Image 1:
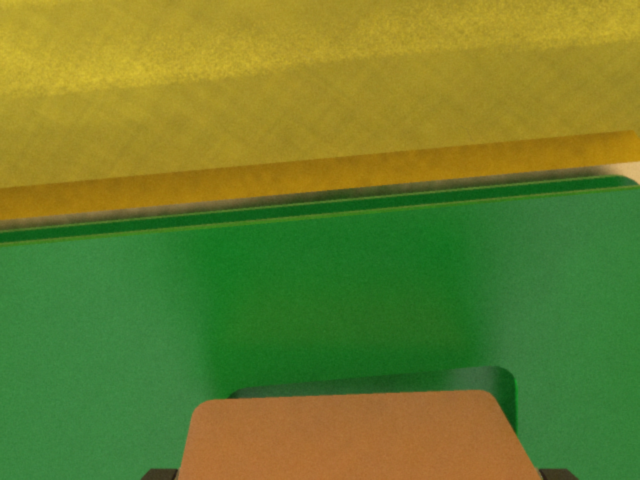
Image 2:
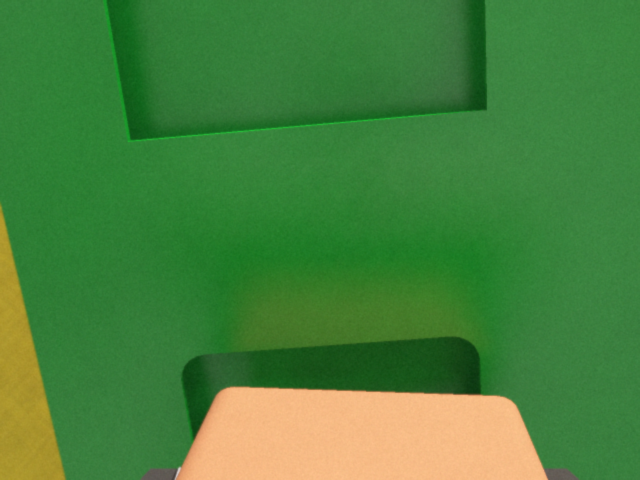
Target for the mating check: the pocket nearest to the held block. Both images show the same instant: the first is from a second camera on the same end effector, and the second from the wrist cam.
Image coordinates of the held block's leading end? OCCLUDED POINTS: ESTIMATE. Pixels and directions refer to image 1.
(346, 447)
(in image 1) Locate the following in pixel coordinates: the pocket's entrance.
(372, 434)
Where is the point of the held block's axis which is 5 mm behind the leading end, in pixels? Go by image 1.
(348, 463)
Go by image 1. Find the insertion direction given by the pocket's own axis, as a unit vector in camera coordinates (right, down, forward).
[-0.02, -0.30, 0.95]
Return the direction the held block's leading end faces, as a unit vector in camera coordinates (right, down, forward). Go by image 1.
[-0.07, -0.33, 0.94]
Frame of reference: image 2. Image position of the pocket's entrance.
(332, 405)
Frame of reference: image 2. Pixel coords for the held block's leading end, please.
(363, 447)
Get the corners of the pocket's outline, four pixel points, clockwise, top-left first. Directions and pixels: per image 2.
(176, 356), (479, 334), (482, 452), (196, 471)
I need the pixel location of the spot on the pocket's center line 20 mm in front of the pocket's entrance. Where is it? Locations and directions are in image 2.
(331, 462)
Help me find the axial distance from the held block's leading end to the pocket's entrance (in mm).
9.8
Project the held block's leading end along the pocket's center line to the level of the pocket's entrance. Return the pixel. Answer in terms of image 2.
(361, 420)
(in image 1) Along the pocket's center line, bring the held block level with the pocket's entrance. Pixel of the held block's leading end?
(343, 419)
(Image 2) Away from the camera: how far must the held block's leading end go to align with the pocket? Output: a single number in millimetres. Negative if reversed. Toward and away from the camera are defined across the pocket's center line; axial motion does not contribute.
-3.7
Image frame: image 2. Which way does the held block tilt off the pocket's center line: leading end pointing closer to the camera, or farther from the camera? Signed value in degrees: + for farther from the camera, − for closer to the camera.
+1.6
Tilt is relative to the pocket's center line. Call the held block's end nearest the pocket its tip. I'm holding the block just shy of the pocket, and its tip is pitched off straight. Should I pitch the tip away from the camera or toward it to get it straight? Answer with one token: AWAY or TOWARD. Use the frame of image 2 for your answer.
TOWARD
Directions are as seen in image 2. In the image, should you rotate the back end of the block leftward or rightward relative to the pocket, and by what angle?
Rightward, 2.8°
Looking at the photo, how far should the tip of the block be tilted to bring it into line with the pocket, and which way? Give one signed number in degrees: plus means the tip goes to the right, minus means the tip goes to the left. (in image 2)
-2.8°
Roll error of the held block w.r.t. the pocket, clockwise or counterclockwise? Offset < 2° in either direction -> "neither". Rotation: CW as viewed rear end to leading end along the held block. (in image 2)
clockwise
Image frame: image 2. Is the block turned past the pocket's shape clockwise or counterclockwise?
clockwise
